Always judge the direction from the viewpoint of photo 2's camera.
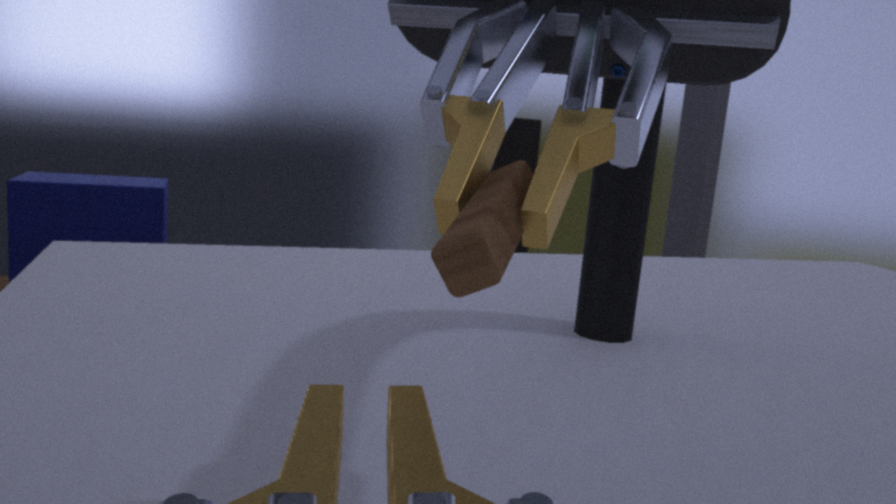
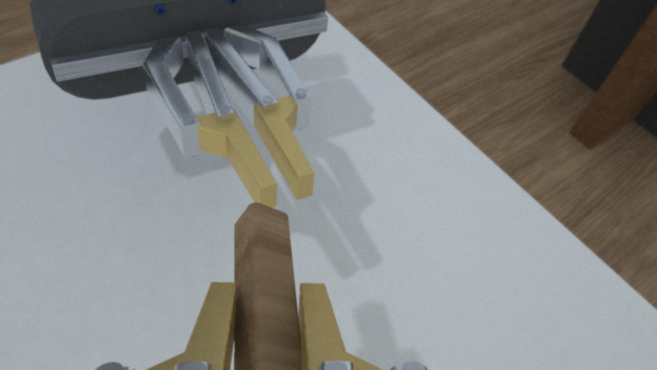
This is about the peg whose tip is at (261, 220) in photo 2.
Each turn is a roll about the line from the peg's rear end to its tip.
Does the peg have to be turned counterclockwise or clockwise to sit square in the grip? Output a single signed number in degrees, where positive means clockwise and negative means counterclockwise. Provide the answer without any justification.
-29
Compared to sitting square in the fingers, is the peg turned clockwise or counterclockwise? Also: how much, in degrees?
clockwise, 29°
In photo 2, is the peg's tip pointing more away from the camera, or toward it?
away
